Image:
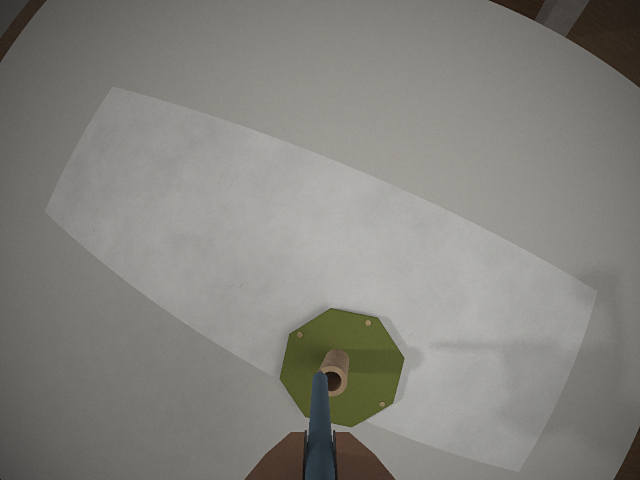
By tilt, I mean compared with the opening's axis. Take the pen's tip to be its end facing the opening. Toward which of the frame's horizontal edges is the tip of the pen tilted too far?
Toward the top edge

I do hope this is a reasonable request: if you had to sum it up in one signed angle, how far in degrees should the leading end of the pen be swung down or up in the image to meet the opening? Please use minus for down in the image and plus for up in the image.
-4°

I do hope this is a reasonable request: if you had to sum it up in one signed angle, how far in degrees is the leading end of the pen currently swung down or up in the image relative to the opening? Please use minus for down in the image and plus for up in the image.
+4°

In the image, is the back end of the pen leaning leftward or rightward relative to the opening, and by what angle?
Rightward, 6°

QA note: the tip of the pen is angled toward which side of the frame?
Left

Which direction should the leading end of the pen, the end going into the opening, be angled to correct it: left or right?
right

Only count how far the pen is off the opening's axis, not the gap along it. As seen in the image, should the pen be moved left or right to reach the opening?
Right

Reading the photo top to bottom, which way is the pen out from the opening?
Toward the top
